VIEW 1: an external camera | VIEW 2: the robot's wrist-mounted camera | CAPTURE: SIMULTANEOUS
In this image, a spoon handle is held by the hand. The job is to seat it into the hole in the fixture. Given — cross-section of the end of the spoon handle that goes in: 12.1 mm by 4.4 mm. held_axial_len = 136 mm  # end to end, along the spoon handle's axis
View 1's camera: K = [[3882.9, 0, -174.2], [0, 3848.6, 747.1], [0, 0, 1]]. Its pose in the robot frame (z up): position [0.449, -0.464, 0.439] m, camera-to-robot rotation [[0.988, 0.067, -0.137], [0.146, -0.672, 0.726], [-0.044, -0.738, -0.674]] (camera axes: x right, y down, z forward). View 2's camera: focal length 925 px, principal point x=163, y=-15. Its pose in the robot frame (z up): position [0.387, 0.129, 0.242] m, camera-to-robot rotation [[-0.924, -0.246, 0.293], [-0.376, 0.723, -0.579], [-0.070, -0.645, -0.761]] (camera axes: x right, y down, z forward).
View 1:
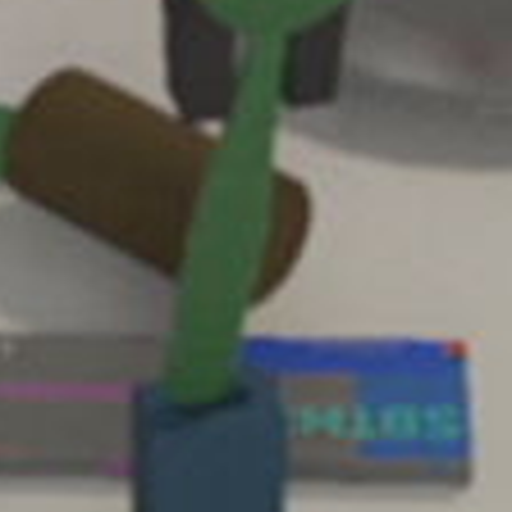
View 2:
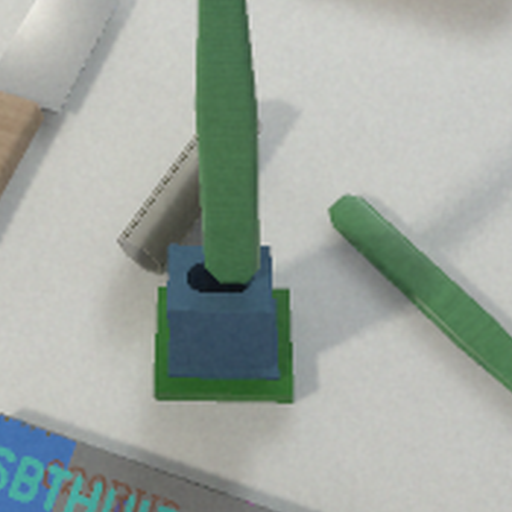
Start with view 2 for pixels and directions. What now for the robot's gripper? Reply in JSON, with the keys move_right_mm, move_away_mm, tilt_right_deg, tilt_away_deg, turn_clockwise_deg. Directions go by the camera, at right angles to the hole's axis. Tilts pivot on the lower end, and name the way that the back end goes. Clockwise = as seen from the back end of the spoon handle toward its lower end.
{"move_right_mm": -2.9, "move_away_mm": 0.4, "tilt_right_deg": 0, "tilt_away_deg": -19, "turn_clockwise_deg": -3}
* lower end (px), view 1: x=192, y=397
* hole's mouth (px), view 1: x=209, y=399
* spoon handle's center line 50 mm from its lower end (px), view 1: x=230, y=216
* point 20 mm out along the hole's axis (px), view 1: x=212, y=301
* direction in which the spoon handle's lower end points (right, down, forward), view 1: [-0.04, 0.49, 0.87]
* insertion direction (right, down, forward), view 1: [0.04, 0.74, 0.67]
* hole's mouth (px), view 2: x=219, y=277
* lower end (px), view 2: x=232, y=277
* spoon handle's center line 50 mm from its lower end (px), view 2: x=225, y=95
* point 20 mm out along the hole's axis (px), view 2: x=217, y=237
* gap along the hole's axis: 0.7 mm
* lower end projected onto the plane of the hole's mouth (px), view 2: x=232, y=279
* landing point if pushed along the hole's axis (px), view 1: x=192, y=400
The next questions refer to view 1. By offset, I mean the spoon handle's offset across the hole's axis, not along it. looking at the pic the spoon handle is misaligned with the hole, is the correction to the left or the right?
to the right
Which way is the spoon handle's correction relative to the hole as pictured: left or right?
Right
